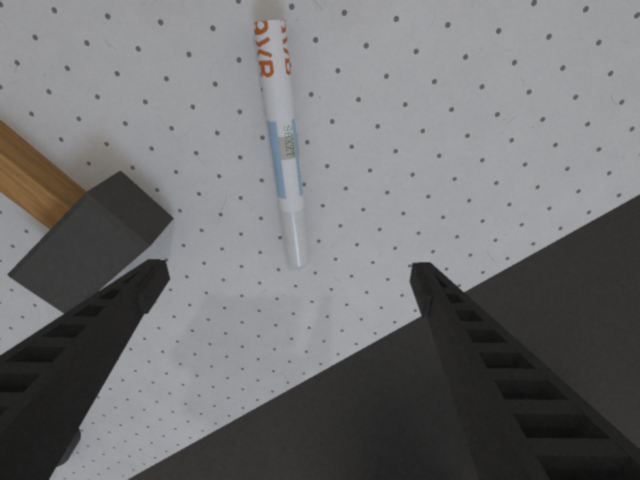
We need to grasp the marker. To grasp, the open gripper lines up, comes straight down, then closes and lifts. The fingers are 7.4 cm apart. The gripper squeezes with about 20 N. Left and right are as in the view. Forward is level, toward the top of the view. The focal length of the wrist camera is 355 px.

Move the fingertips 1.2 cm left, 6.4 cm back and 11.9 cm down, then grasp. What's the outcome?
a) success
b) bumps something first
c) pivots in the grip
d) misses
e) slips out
a

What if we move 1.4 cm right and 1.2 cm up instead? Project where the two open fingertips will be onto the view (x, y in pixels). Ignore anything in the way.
(202, 294) and (470, 297)

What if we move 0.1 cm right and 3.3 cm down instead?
(204, 221) and (395, 223)

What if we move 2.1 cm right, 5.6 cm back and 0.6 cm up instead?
(250, 404) and (451, 407)

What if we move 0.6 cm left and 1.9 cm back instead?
(163, 315) and (386, 318)

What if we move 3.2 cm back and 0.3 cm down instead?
(191, 338) and (397, 340)

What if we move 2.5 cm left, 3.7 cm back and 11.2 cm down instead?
(209, 218) and (325, 219)

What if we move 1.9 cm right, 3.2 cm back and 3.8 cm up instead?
(210, 454) and (499, 458)
